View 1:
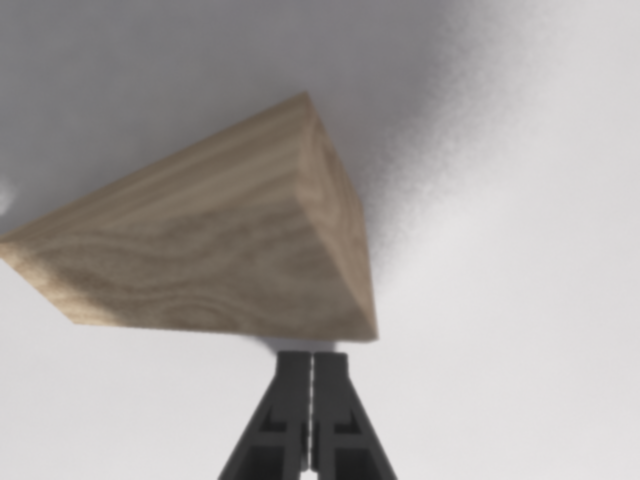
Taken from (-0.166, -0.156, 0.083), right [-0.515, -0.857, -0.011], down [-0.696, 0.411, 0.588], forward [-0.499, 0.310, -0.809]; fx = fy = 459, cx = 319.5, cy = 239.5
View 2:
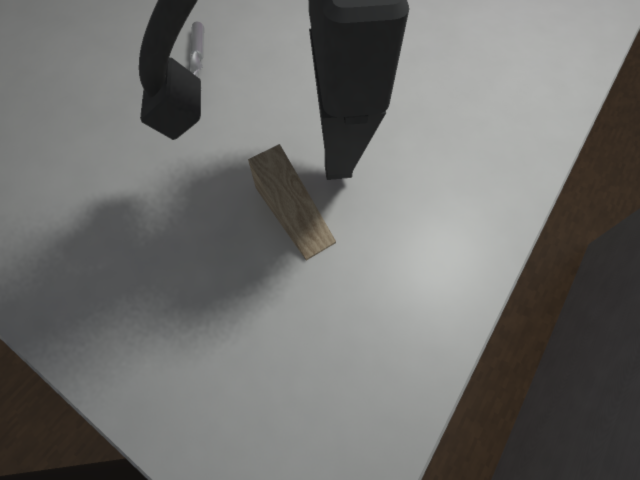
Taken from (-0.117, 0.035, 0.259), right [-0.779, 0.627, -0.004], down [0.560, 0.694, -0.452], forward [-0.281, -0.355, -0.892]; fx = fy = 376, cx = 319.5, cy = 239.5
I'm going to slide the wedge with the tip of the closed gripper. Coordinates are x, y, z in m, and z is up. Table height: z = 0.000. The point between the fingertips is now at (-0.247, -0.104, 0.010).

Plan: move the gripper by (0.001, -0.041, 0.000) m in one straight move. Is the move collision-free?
Yes.
